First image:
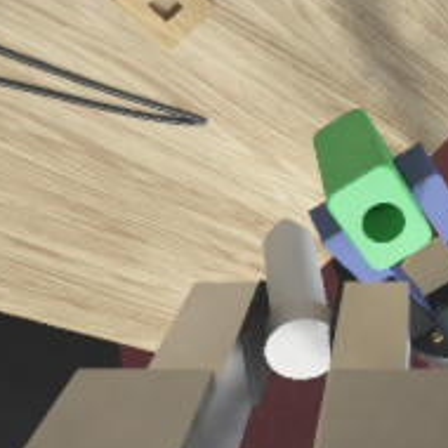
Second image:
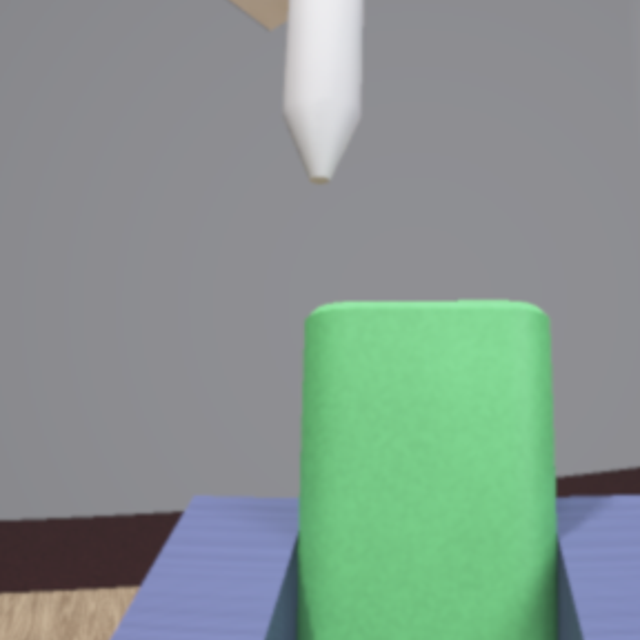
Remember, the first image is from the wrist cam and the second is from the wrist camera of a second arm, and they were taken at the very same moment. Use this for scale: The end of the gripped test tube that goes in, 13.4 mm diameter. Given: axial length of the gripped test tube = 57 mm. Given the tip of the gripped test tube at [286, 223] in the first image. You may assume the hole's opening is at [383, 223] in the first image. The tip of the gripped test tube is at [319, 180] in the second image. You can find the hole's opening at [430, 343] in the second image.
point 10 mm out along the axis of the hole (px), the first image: [388, 235]
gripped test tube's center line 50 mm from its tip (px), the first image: [301, 329]
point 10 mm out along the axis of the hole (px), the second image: [429, 262]
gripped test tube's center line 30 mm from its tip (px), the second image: [325, 25]
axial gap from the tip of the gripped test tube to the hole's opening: 37.4 mm
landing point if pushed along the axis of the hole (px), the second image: [311, 403]
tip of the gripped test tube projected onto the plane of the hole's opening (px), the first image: [281, 173]
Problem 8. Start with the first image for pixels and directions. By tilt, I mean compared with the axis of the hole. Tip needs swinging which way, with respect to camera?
Away from the camera.
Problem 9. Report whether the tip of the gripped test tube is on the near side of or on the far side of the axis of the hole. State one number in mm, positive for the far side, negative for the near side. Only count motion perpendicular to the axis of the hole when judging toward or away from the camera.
-25.6
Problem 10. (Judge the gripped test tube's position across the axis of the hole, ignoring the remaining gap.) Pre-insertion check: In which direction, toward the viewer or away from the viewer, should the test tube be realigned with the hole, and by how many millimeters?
Away from the viewer, 25.6 mm
